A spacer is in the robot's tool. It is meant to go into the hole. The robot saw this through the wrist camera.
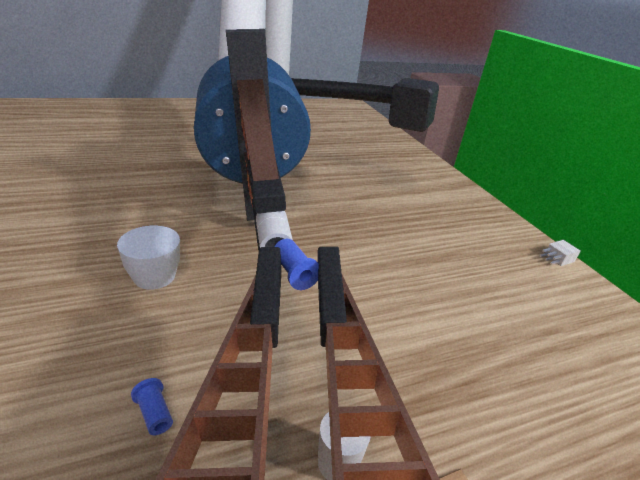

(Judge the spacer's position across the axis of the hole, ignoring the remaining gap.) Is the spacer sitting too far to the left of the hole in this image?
No

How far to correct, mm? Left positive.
3 mm

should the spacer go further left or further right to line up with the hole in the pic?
further left

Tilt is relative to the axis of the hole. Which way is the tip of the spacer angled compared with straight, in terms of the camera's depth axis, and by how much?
Away from the camera, 2°

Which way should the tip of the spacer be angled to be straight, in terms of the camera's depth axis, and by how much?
Toward the camera, 2°

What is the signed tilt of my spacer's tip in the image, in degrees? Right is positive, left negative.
-16°

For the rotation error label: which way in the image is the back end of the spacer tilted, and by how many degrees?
Right, 16°

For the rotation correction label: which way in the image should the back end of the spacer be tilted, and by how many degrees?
Left, 16°
